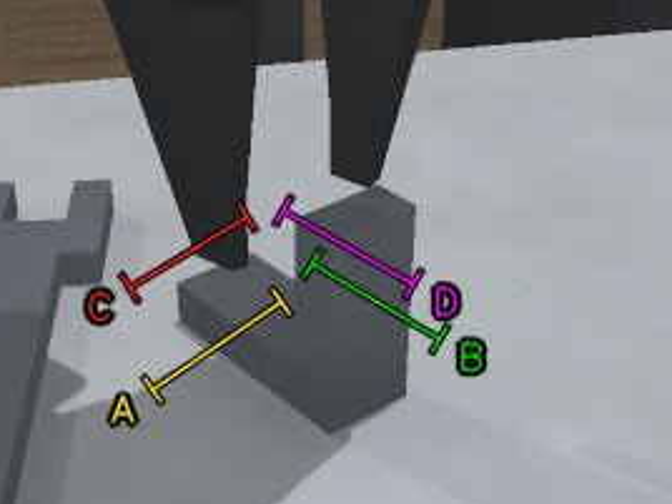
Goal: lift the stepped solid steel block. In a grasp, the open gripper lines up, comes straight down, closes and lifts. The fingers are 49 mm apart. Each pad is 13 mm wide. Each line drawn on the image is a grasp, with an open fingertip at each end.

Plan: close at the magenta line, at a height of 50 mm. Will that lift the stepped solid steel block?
Yes.
